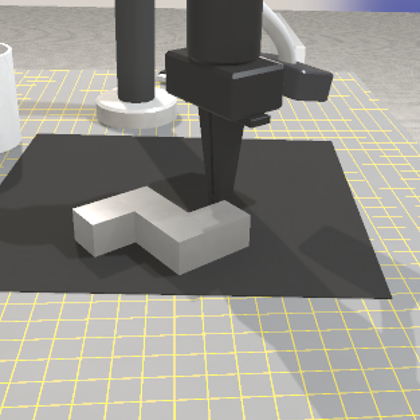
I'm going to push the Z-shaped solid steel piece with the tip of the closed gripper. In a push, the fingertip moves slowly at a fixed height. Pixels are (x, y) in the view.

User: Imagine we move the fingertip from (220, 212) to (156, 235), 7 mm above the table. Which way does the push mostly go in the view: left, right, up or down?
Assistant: left

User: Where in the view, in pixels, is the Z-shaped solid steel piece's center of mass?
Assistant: (161, 227)

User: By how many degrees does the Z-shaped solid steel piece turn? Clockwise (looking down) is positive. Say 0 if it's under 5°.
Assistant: 0
